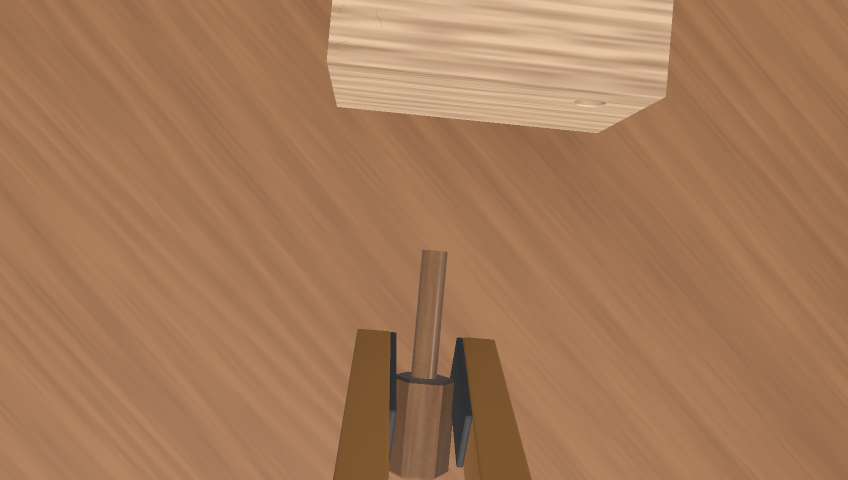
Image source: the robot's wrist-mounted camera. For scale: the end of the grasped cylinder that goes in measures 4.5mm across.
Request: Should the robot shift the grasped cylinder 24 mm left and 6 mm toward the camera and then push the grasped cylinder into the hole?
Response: No. That move goes the wrong way. Shift the grasped cylinder 24 mm right and 6 mm toward the camera. Then push it straight in.
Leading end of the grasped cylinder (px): (434, 250)
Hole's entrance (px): (589, 103)
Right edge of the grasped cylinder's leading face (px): (447, 251)
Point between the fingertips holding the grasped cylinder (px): (423, 358)
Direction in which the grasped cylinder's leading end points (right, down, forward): [0.09, -1.00, 0.02]
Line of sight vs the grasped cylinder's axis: 89°
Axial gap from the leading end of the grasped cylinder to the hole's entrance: 26 mm
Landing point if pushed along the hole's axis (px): (448, 101)
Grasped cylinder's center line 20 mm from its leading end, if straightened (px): (424, 365)
